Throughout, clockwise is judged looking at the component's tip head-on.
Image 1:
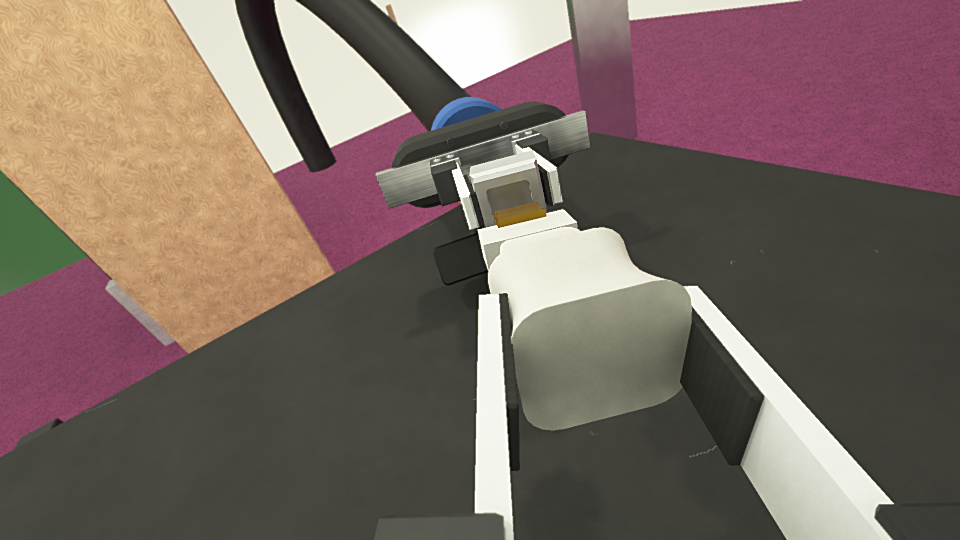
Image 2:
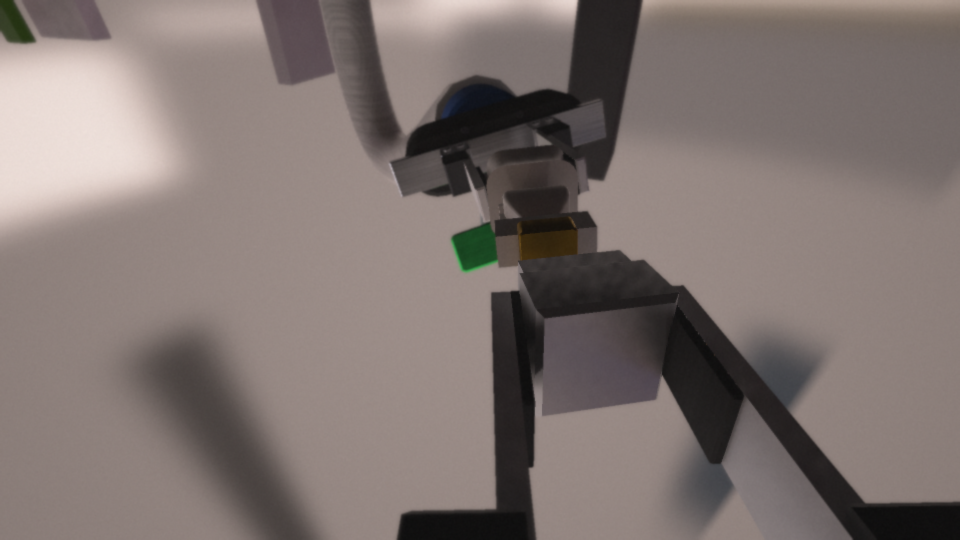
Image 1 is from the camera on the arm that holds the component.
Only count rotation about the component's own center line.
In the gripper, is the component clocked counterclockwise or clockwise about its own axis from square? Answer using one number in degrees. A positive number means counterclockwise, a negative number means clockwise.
-8.2
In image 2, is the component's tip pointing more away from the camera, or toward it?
toward
